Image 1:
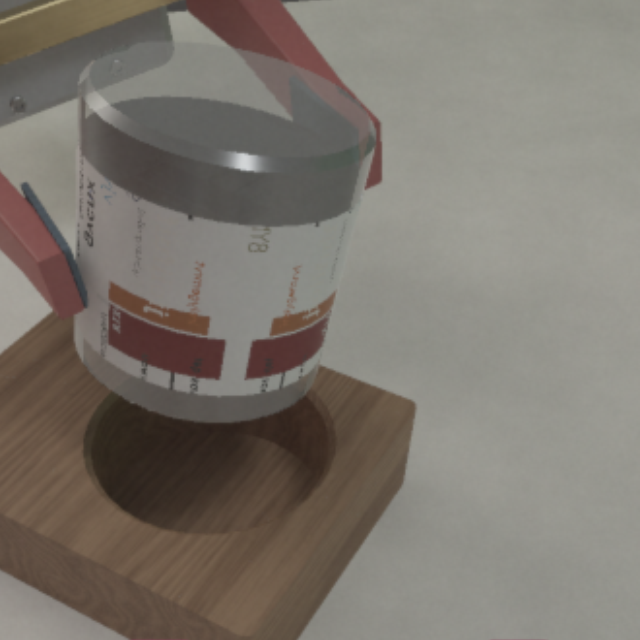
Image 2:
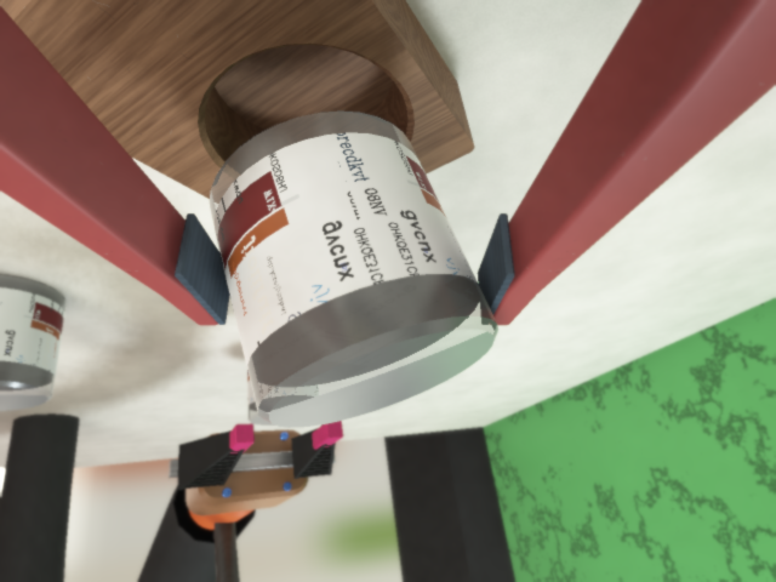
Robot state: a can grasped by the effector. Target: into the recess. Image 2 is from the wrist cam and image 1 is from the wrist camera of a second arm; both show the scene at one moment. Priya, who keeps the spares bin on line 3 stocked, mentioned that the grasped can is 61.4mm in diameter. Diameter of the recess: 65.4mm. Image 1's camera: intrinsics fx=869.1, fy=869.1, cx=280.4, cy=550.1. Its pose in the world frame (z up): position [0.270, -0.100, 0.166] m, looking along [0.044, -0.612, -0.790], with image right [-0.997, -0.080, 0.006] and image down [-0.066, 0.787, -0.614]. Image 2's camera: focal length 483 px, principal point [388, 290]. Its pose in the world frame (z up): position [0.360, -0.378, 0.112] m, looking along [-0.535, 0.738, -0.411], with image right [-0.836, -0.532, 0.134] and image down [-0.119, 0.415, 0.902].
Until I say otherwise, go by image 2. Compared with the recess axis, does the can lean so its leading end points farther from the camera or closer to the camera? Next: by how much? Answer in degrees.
1 degree farther
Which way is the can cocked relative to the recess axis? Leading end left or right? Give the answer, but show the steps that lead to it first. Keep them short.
Leading end at [316, 188]
50 mm back along its center line: [369, 339]
If it were straight, that would be at [330, 348]
The difference has a component of 39.8 px right
At about 3.93 px/mm, that's 39.8 / 3.93 = 10.1 mm
Its back end leans asin(10.1 / 50) = 12° that way, so its leading end points left
So: left
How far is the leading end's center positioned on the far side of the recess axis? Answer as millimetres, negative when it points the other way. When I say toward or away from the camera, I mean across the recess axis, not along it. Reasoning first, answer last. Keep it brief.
Image 2: leading end at [316, 188], recess at [310, 136]
Image 1: leading end at [198, 351], recess at [210, 437]
Let g be the gap along the axis, d the offset away from image 2's camera, and s the offset to the right in image 2
s ≈ 0.3 mm
In image 2 it looks 14.9 mm out along the axis: 0.73 g + 0.68 d = 14.9
In image 1 it looks 21.9 mm out along the axis: 0.71 g - 0.67 d + 0.21 s = 21.9
Solving: g = 25.6 mm, d = -5.5 mm
So: -5.5
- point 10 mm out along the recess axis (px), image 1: [208, 410]
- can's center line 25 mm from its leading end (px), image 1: [210, 261]
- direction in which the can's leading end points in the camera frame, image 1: [-0.18, 0.68, 0.71]
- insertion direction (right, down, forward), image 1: [-0.01, 0.61, 0.79]
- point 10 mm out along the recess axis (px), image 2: [312, 160]
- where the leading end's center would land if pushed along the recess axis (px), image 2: [310, 123]
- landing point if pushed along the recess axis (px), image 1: [204, 423]
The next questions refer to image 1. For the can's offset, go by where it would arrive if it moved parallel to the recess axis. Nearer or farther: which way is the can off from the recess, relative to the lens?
Farther
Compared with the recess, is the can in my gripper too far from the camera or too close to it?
It's too far from the camera.
